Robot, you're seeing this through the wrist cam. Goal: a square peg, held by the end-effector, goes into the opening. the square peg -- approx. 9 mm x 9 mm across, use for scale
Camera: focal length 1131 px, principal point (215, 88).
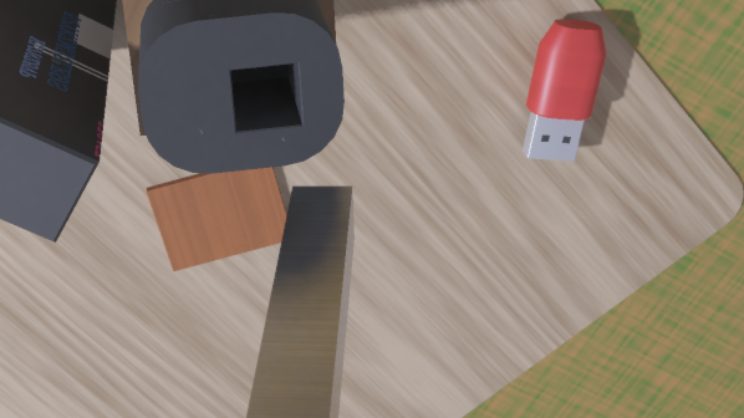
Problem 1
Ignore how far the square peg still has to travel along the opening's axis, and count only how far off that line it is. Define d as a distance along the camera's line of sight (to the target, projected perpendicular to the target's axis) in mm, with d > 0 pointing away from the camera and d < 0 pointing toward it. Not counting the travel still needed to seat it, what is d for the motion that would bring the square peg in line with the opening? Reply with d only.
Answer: -17.1
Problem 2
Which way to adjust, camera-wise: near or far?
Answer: Near.
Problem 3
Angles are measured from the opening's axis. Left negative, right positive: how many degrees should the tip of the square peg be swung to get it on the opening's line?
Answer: -12°
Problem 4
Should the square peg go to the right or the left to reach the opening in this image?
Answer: The left
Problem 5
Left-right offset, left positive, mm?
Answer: -4.0 mm
